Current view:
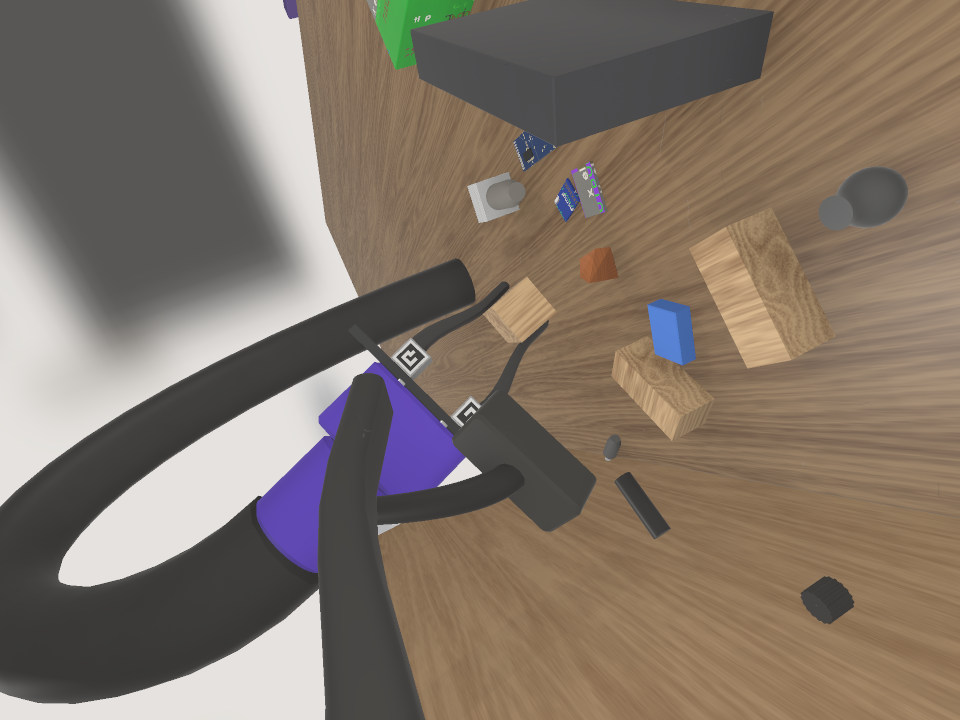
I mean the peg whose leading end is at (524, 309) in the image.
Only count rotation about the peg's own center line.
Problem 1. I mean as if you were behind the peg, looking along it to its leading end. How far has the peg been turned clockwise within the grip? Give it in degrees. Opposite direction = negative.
-5
